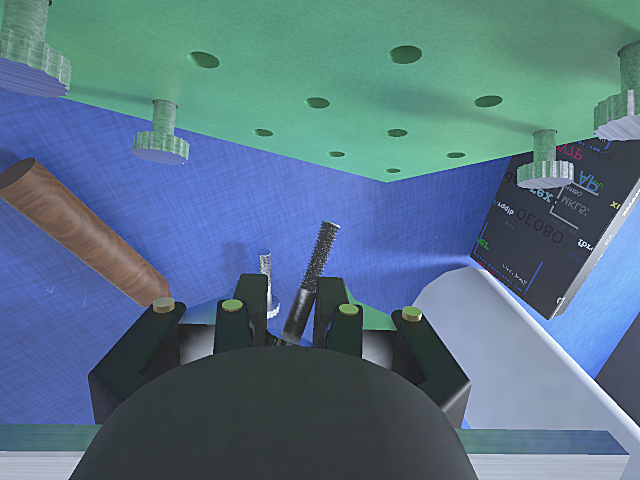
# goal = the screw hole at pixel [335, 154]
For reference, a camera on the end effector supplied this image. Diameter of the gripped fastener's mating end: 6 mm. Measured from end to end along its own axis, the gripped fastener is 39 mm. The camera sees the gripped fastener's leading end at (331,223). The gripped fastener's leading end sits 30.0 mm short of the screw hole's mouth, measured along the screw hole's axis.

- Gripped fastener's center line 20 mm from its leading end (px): (307,289)
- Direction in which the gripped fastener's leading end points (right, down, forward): [0.33, -0.94, 0.07]
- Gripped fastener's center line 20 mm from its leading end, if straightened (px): (327,293)
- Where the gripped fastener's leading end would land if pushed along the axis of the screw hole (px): (336,122)
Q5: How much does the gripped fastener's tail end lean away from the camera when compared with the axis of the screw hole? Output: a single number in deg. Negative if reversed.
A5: +1
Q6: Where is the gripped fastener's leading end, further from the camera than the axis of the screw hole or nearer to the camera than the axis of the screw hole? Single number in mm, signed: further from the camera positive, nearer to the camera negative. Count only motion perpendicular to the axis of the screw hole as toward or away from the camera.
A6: -30
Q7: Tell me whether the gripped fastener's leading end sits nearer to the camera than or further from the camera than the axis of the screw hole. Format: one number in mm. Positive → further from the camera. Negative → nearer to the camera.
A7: -30
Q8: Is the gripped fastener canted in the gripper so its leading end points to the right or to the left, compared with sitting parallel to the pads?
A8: Right
